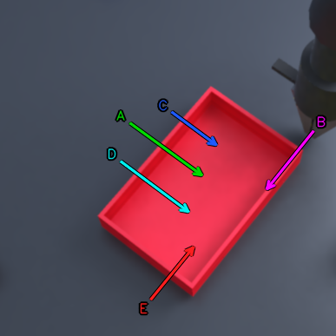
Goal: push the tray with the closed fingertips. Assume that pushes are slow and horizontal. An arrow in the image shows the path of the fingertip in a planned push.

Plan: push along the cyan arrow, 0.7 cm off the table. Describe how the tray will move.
It slides, and turns counterclockwise by about 20° (seen from above).
